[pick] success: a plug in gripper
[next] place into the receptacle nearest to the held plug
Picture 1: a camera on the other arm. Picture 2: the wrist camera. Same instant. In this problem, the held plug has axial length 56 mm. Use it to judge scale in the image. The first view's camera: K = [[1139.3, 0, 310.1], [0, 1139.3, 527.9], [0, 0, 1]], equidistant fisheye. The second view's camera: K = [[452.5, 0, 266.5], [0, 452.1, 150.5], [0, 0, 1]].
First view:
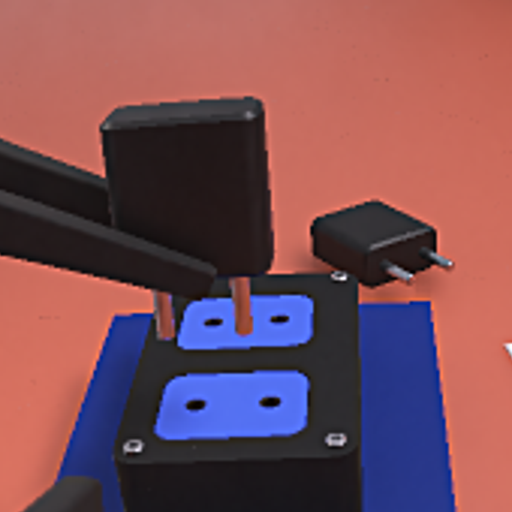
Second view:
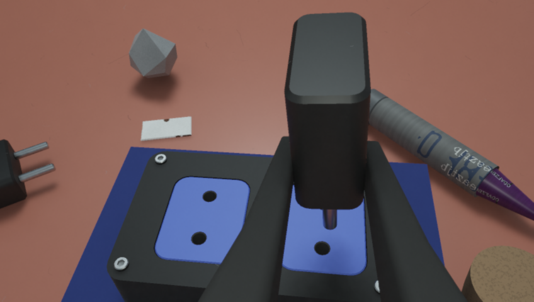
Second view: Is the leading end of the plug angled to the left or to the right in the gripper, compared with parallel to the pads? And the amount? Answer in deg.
4 deg right
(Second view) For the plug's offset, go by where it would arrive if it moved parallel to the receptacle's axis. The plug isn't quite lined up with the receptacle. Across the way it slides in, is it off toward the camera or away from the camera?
toward
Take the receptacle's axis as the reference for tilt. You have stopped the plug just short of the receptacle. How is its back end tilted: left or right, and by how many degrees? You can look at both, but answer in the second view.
Left, 4°
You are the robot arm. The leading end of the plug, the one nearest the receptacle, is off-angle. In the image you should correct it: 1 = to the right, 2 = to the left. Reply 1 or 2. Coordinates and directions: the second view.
2
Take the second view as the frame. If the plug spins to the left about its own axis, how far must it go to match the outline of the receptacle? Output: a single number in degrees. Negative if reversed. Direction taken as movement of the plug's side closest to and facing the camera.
0
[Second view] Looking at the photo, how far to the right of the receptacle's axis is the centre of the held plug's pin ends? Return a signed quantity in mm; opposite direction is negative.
1.7
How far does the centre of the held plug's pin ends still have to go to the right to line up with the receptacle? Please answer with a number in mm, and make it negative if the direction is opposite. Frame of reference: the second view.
-1.7
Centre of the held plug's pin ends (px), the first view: [205, 335]
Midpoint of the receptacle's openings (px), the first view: [232, 403]
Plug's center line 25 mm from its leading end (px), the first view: [195, 239]
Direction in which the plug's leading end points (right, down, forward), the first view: [0.06, 0.82, 0.57]
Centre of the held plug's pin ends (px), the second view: [330, 200]
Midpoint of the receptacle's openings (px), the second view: [323, 225]
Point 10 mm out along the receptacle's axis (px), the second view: [324, 208]
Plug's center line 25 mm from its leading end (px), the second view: [329, 145]
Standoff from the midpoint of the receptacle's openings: 20.7 mm
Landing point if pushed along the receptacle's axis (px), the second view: [326, 236]
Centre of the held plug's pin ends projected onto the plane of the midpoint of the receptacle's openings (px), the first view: [214, 407]
